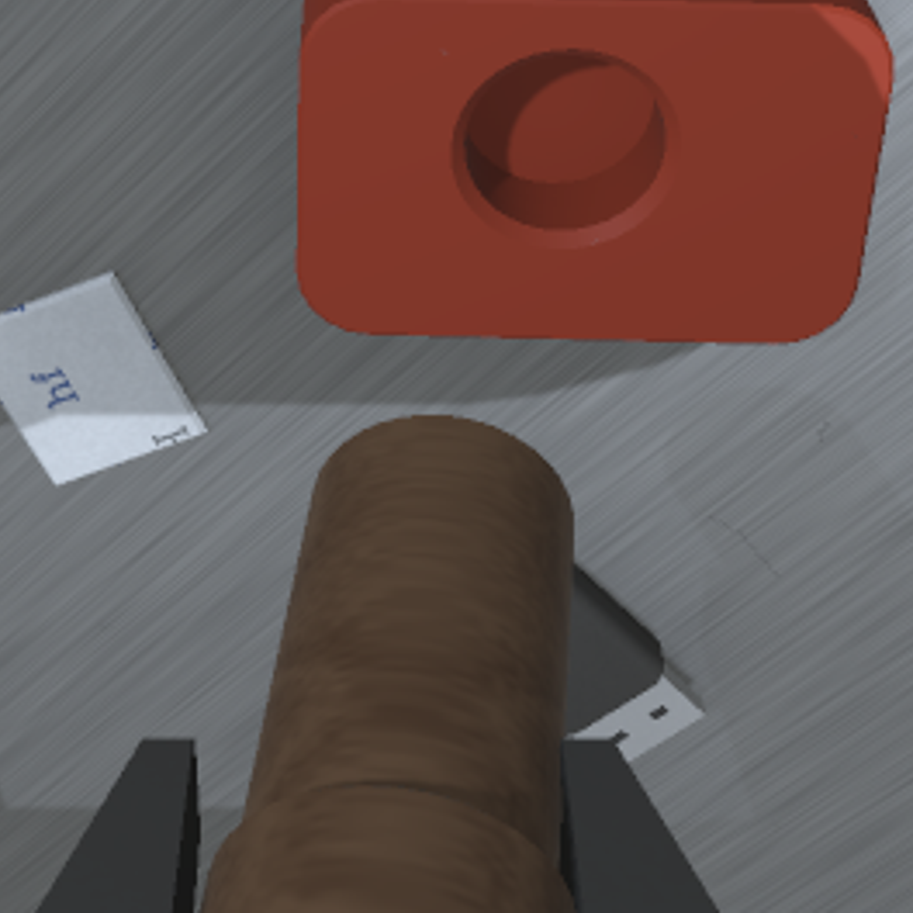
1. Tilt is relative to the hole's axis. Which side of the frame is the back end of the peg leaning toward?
Left
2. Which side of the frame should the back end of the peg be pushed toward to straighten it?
Right
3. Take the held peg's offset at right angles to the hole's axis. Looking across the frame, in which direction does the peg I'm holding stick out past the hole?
To the left.
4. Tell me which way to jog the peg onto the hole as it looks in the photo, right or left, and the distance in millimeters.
Right, 13.3 millimeters
